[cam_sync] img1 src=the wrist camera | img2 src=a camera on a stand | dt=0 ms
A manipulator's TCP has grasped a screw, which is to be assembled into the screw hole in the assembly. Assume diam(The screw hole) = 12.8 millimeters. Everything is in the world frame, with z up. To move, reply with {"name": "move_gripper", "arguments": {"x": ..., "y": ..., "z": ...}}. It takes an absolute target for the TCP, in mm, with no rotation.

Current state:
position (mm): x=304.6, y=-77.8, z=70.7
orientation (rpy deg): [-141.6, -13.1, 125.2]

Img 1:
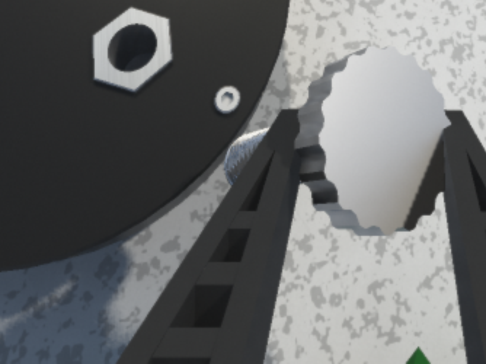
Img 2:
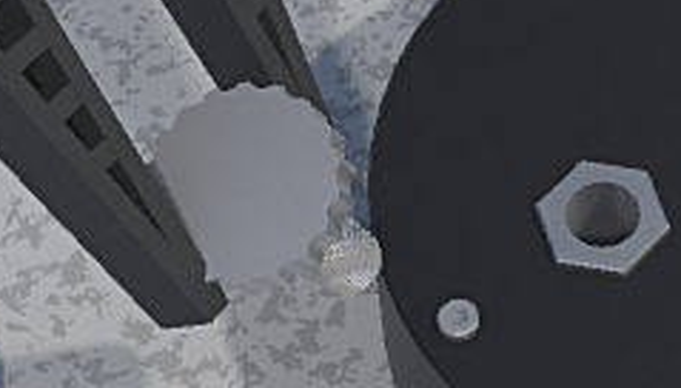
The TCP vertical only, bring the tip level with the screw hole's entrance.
{"name": "move_gripper", "arguments": {"x": 304.6, "y": -77.8, "z": 55.6}}
